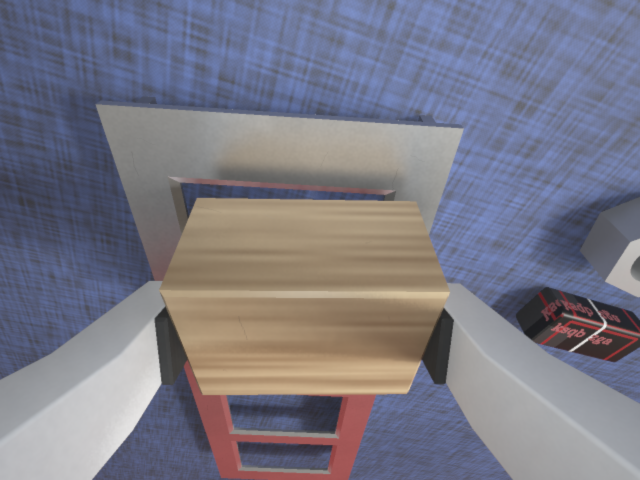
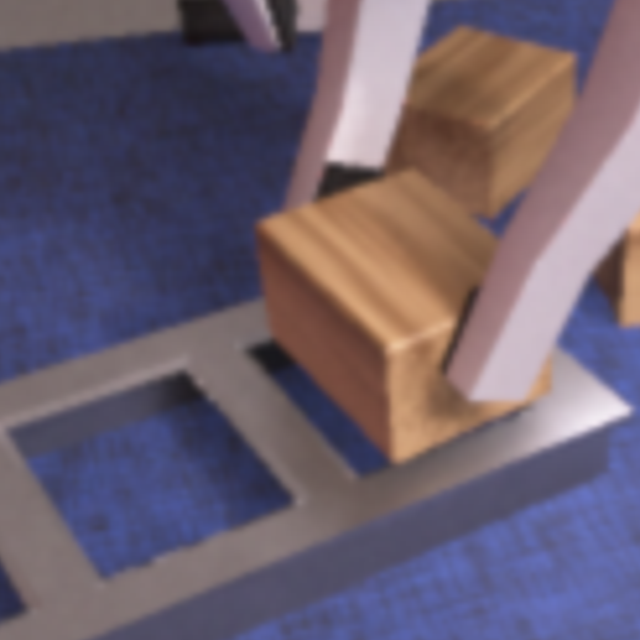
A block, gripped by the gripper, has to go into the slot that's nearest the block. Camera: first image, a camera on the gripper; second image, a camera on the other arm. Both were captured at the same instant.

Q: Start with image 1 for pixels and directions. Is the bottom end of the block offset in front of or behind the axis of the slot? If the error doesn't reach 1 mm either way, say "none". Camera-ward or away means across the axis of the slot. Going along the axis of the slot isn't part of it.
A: In front
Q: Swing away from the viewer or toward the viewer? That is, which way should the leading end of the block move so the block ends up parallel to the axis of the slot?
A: Away
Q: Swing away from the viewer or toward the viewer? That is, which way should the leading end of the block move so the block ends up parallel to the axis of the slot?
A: Away
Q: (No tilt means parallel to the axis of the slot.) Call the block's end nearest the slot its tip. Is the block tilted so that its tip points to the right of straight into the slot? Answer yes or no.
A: no
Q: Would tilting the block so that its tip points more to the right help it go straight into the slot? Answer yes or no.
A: yes
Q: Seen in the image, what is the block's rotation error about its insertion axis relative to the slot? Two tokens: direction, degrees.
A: anticlockwise 2
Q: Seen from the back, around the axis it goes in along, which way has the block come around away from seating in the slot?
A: Counterclockwise
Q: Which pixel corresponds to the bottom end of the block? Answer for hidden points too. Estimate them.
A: [307, 256]
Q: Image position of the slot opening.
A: [283, 250]
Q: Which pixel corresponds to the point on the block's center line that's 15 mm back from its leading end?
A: [306, 304]
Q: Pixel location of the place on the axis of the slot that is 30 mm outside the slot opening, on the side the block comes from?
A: [269, 350]
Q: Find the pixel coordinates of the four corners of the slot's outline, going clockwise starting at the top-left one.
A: [178, 184], [386, 197], [364, 300], [202, 291]
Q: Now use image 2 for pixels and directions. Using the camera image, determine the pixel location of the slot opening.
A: [380, 374]
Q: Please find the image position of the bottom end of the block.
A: [408, 364]
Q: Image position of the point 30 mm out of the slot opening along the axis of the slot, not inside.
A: [371, 244]
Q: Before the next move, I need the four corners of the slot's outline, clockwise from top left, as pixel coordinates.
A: [243, 343], [398, 291], [522, 406], [358, 472]
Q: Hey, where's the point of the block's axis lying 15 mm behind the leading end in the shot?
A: [404, 302]
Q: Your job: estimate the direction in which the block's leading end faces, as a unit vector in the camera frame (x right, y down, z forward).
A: [-0.05, 0.72, 0.69]
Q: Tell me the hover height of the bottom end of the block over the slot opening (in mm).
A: 5.1 mm
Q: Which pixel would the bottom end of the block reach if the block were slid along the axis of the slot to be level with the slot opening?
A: [409, 385]
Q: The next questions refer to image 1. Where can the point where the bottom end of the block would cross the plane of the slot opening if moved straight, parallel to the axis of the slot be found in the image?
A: [307, 242]
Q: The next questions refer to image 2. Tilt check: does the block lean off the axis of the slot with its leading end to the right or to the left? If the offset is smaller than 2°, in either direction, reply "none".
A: none
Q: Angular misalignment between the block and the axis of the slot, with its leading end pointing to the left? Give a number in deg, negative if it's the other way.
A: -1
